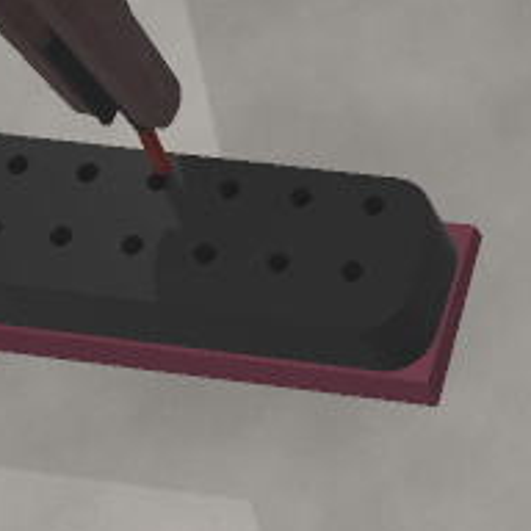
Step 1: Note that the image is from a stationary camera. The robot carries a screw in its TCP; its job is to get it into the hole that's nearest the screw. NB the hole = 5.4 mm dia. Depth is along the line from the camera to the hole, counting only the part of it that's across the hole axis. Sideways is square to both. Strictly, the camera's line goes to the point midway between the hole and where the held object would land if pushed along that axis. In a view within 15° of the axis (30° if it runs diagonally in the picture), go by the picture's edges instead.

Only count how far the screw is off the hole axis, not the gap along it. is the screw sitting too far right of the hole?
yes

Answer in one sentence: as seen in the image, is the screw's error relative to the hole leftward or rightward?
Its error is rightward.

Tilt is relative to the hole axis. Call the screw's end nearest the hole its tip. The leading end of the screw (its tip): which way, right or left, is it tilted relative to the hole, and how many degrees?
Left, 8.4°

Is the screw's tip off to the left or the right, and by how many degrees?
The left, 8.4°

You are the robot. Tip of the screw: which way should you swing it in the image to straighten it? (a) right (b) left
a

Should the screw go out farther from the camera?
No
